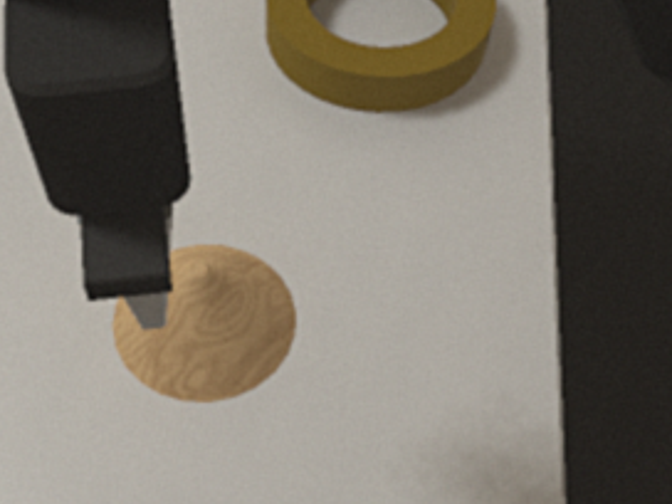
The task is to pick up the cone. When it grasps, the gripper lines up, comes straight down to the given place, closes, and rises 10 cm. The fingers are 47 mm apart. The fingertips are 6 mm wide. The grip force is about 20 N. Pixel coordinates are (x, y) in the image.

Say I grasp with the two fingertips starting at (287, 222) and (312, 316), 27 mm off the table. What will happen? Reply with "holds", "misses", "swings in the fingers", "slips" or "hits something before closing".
misses
